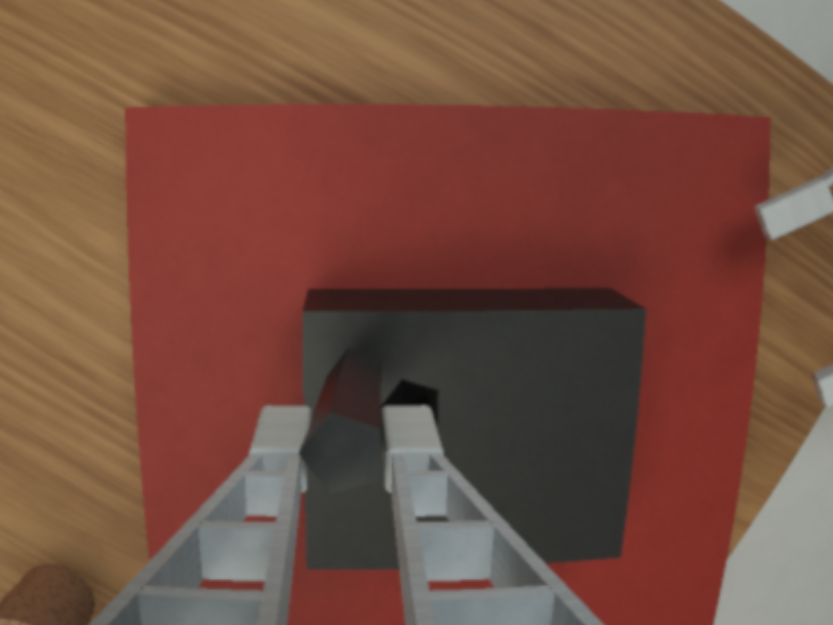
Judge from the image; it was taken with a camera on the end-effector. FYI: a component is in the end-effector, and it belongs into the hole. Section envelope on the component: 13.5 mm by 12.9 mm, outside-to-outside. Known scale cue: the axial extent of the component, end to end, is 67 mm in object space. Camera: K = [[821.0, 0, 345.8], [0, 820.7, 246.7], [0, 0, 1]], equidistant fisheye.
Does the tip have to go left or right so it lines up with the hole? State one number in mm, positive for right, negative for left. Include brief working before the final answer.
Tip at (356, 376), hole at (411, 409)
Gap along the axis ≈ 4.9 mm
Pushed straight in, it lands at (356, 370)
Its miss has a component of 48.4 px left
Scale that way ≈ 4.12 px/mm
Offset = 48.4 / 4.12 = 11.7 mm
=> 11.7

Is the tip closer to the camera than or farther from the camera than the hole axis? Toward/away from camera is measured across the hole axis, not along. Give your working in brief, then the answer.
Tip at (356, 376), hole at (411, 409)
Gap along the axis ≈ 4.9 mm
Pushed straight in, it lands at (356, 370)
Its miss has a component of 46.6 px closer to the camera
Scale that way ≈ 3.9 px/mm
Offset = 46.6 / 3.9 = 11.9 mm
=> Closer

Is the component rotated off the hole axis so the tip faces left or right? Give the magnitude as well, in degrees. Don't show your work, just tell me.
Right, 2°

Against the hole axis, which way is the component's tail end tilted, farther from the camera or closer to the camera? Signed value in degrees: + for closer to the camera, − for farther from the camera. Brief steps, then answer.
If it were straight, the component would be seen about 17° from end-on
It's seen about 11° from end-on
Its tail end leans 17 - 11 = 6° closer to the camera, so its tip points farther from the camera
=> 6
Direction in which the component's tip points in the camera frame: [0.04, -0.03, 1.00]
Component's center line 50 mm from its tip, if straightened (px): (360, 455)
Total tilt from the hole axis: 6°
